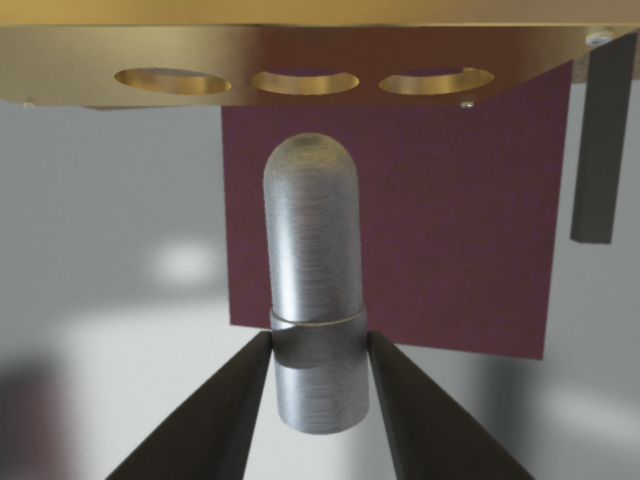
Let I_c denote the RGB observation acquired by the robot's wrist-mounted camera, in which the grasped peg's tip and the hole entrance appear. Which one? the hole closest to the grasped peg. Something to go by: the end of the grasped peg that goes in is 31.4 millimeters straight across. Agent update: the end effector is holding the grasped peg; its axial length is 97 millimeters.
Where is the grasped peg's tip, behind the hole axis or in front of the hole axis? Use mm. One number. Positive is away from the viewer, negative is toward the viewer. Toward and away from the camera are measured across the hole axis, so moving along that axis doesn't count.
-2

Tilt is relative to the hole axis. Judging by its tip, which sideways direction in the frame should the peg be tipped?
Right

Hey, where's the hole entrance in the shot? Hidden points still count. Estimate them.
[304, 83]

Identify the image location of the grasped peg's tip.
[308, 134]

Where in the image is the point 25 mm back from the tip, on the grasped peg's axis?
[312, 210]

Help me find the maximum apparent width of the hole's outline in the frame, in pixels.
109

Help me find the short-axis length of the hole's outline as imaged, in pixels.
27

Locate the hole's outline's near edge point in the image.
[304, 67]

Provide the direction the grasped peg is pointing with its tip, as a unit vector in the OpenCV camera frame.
[-0.05, -0.98, -0.16]

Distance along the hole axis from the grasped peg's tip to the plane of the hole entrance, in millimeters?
16 mm

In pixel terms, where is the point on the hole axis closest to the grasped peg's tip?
[304, 134]

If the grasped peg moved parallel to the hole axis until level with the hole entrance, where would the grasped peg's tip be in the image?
[307, 81]

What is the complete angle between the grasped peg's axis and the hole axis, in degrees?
3
